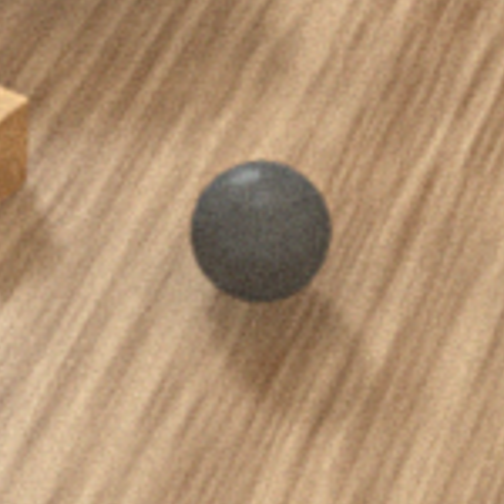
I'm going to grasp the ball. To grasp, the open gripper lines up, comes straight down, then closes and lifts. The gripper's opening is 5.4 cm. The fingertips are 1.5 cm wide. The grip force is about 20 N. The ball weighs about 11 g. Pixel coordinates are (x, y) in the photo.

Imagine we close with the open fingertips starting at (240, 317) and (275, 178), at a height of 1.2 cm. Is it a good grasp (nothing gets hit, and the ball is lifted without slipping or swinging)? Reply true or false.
true
